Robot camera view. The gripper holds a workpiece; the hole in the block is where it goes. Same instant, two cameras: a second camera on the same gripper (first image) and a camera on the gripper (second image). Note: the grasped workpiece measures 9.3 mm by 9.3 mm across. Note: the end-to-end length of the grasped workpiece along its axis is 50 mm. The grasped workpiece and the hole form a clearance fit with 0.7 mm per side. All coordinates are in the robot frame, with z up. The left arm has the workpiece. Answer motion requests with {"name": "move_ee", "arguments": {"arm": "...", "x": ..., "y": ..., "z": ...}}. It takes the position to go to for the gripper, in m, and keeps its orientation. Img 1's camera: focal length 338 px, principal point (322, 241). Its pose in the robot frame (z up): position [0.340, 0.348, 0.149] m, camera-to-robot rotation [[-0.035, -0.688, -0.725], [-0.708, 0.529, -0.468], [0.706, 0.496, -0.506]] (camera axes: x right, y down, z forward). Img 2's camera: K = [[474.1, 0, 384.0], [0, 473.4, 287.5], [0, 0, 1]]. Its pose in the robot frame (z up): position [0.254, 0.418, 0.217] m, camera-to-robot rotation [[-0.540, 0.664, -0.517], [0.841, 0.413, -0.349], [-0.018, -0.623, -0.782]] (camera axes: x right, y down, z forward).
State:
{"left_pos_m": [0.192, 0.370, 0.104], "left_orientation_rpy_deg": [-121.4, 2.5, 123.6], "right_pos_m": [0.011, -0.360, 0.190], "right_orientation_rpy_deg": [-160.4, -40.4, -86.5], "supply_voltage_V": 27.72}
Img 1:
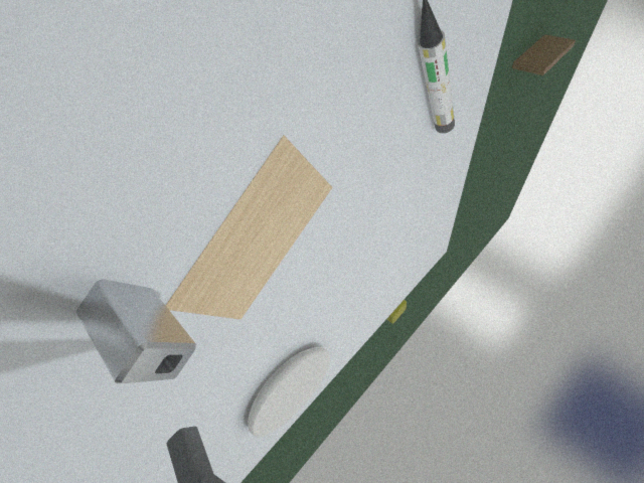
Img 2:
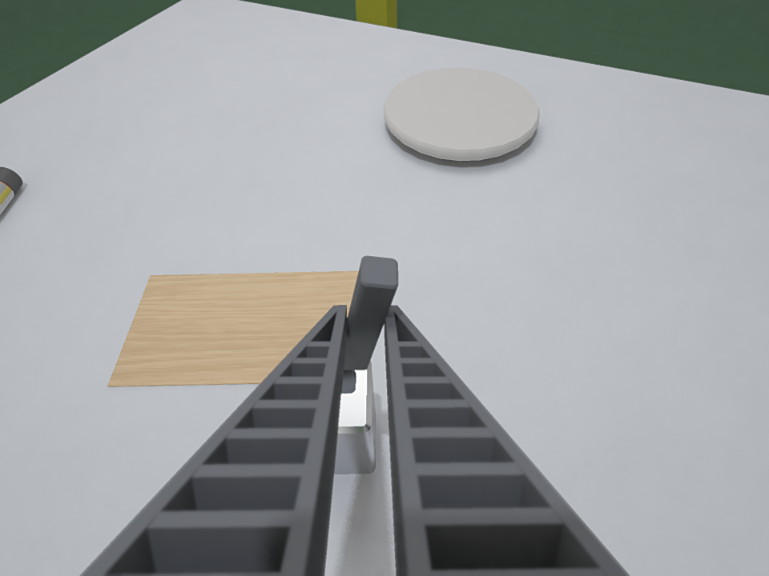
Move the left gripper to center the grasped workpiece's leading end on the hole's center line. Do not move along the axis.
{"name": "move_ee", "arguments": {"arm": "left", "x": 0.189, "y": 0.360, "z": 0.104}}
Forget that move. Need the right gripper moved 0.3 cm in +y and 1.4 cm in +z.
{"name": "move_ee", "arguments": {"arm": "right", "x": 0.011, "y": -0.357, "z": 0.204}}
